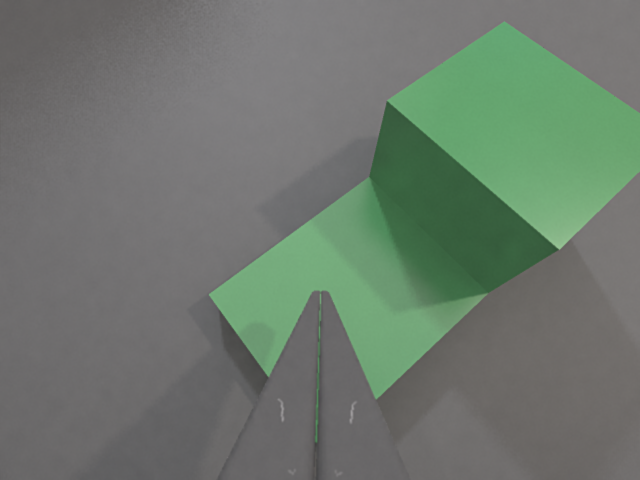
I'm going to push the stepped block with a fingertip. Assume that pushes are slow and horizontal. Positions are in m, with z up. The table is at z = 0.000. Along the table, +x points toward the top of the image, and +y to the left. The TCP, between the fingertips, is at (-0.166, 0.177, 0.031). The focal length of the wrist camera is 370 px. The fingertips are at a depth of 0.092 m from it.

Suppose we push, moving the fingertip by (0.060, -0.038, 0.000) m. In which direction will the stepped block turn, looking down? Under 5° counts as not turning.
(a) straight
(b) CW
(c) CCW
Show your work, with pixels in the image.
The push goes from (320, 299) to (443, 111).
In the image, it goes mostly up.
The center of mass is at (451, 203). Projected to the push's height, it's at (465, 184).
The push's line passes left of the center of mass.
Pushing up, left of the center of mass, turns it clockwise.
Answer: b
